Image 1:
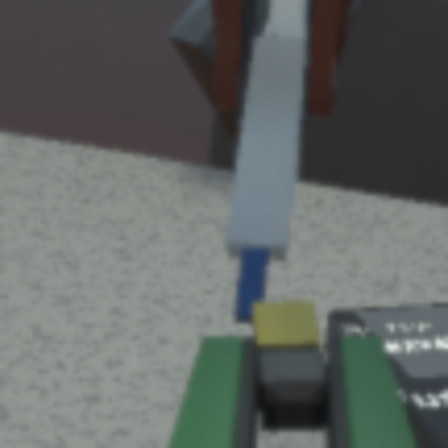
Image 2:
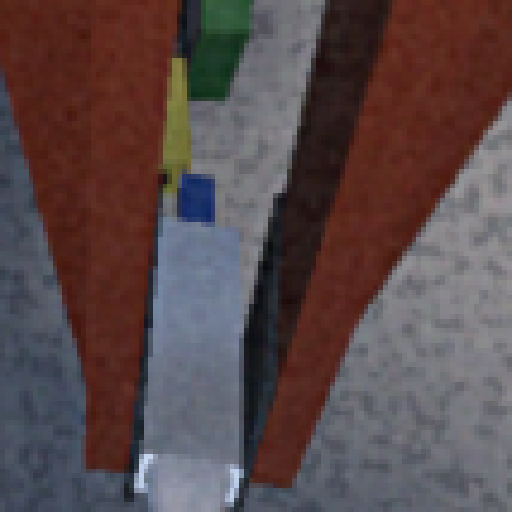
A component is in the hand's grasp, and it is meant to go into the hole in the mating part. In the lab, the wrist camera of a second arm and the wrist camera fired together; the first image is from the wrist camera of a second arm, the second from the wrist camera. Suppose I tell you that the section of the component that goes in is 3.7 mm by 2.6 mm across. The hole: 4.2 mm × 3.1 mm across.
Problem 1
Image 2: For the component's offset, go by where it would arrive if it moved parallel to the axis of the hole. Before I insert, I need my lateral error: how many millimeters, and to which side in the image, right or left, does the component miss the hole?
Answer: 5 mm, right
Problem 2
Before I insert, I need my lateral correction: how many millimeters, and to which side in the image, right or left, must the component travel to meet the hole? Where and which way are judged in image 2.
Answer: 5 mm, left
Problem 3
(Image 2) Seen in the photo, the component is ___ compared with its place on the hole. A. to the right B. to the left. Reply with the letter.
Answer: A
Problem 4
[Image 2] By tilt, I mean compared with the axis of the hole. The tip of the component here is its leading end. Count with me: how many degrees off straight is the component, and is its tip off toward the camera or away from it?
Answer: 31 degrees, away from the camera.
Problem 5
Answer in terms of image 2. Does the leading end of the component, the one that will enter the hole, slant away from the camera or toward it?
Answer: away
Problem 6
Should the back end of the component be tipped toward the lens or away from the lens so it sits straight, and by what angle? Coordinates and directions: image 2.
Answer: Away from the lens, 31°
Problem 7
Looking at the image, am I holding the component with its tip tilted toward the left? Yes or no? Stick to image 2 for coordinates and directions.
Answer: No
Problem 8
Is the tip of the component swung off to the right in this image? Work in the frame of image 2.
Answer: Yes.
